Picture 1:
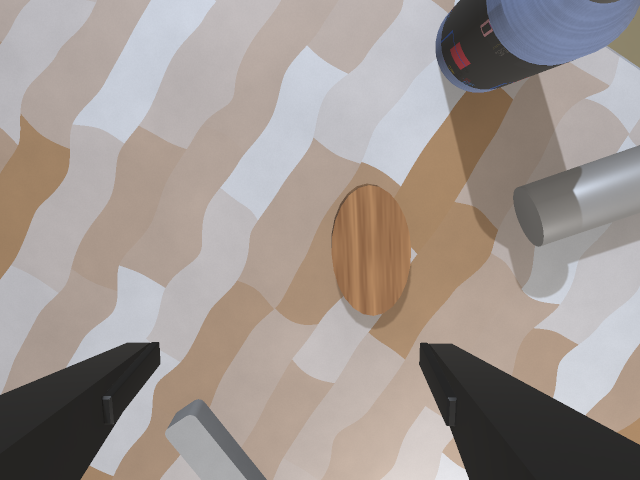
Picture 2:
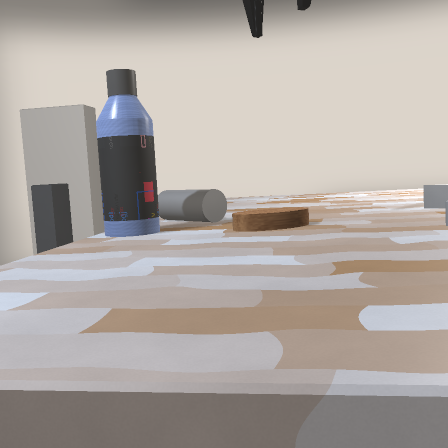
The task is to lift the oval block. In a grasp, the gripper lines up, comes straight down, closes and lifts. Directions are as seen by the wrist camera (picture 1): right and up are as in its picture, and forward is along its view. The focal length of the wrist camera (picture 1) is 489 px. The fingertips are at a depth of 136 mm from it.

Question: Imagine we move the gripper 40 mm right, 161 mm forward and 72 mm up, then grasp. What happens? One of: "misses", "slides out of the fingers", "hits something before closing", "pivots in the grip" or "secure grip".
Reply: misses

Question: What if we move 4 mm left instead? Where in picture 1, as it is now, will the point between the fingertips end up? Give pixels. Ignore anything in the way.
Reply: (275, 353)

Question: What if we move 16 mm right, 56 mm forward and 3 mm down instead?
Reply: (338, 328)
